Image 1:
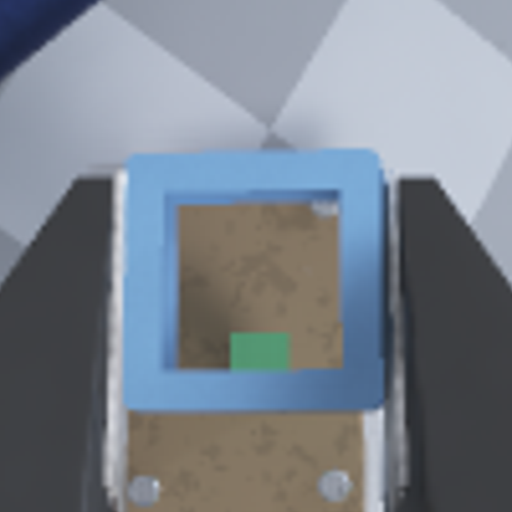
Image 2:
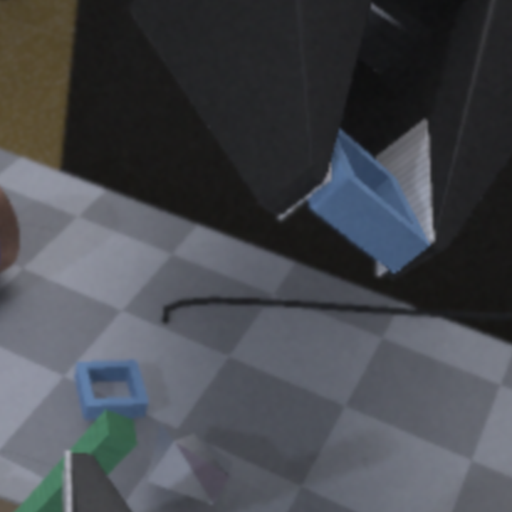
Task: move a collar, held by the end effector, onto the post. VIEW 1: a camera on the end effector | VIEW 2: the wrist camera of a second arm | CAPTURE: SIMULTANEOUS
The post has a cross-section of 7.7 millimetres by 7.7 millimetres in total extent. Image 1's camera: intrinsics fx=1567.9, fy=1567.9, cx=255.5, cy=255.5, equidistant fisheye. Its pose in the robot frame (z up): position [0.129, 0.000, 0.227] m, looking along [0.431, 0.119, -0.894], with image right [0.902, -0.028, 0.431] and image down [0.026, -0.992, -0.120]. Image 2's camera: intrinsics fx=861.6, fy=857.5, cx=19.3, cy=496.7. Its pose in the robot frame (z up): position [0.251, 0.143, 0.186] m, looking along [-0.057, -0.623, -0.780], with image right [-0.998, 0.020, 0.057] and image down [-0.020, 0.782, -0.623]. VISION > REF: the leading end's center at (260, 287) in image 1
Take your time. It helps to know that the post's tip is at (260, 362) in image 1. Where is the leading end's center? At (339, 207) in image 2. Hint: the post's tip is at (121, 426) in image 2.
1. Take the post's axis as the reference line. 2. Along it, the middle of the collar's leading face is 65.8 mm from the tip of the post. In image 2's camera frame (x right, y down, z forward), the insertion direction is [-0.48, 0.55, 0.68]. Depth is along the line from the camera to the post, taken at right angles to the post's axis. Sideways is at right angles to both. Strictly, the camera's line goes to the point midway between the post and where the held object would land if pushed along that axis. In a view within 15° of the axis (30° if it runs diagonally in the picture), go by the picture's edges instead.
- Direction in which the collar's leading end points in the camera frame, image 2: [-0.58, 0.52, 0.63]
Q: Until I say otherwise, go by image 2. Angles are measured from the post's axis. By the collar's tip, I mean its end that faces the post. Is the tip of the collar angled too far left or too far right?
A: Too far left
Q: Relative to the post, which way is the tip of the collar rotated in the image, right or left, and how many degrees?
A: Left, 5.5 degrees
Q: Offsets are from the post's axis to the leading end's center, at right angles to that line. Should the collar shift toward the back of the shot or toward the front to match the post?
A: Toward the back
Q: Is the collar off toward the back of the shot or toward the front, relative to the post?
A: Toward the front
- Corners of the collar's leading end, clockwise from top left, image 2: (284, 140), (363, 205), (395, 276), (310, 209)
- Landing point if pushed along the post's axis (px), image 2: (122, 436)
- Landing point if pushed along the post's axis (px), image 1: (259, 338)
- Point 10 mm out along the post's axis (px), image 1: (260, 358)
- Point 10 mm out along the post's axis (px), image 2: (147, 398)
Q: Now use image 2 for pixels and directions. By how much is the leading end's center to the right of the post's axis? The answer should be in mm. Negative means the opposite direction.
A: 1.8
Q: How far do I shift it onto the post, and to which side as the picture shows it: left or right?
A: 1.8 mm to the left
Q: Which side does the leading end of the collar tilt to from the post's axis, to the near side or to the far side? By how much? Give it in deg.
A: Near side, 3.8°
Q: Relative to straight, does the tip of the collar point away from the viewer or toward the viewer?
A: toward
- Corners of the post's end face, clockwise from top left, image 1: (229, 333), (289, 331), (290, 391), (231, 393)
